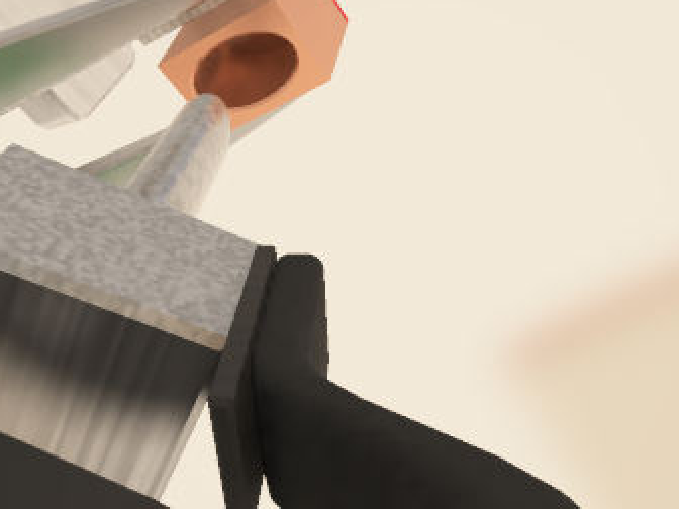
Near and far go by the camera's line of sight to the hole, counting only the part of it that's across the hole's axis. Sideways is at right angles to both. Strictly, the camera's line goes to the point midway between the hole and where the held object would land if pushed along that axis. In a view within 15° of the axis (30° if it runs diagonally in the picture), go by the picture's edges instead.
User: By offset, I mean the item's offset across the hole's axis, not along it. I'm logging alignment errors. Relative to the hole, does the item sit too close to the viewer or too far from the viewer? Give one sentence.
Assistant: It sits too far from the viewer.
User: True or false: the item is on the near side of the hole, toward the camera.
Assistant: False
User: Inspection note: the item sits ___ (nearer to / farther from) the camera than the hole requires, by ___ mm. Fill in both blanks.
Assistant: Farther from, 1.9 mm
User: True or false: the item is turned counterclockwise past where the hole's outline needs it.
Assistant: True
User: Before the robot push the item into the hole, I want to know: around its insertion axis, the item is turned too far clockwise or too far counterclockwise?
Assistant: Too far counterclockwise
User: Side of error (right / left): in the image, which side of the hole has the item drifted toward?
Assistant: Left
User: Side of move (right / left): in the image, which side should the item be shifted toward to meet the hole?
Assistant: Right
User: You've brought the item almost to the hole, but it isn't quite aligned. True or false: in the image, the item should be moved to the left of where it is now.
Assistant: False
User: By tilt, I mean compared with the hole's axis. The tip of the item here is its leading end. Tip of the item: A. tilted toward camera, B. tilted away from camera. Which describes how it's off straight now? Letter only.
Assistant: B
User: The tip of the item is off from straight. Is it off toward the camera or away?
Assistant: away
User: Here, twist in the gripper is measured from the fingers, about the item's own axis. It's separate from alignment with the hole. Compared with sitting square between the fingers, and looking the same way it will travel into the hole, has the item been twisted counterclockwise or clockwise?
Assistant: clockwise
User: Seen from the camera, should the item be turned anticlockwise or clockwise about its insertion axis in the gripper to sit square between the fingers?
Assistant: Anticlockwise
